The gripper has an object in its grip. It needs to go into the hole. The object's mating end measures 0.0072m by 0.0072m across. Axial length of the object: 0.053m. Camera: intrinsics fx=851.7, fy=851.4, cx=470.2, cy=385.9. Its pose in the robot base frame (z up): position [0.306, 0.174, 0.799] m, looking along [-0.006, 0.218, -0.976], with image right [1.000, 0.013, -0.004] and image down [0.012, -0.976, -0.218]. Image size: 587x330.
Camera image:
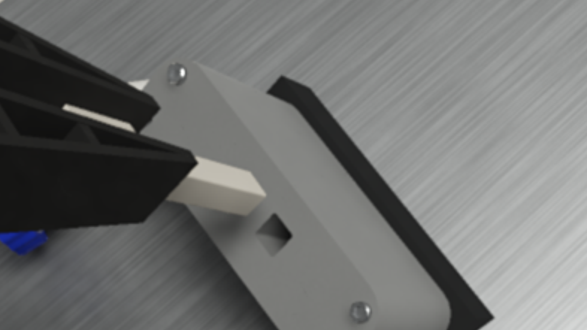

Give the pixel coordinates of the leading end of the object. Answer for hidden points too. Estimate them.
(248, 194)
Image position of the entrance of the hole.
(273, 235)
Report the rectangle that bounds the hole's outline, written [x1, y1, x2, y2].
[253, 211, 293, 258]
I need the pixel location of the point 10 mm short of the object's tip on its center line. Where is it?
(220, 187)
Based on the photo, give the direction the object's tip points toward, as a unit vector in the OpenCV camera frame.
[0.35, -0.06, 0.93]
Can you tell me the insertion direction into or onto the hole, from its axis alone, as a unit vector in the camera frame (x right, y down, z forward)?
[0.35, -0.06, 0.93]
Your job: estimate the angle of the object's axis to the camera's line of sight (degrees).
36 degrees
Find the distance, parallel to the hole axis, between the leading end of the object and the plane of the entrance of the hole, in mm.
9.8 mm
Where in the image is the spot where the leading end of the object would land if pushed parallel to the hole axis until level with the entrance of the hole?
(273, 200)
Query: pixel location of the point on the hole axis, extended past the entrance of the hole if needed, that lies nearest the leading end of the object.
(248, 230)
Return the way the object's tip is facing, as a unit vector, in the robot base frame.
[0.34, 0.27, -0.90]
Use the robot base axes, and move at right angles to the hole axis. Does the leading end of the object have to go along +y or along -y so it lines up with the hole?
-y
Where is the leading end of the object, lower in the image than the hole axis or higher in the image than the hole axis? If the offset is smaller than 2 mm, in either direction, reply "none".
Higher
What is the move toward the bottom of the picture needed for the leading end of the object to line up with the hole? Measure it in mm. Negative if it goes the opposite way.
+7.8
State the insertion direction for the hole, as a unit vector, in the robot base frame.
[0.34, 0.27, -0.90]
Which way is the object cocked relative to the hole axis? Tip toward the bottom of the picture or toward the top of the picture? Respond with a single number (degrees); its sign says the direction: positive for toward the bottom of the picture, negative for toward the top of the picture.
0
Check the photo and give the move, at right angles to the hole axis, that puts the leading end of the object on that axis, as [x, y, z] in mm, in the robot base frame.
[0.0, -7.7, -2.3]
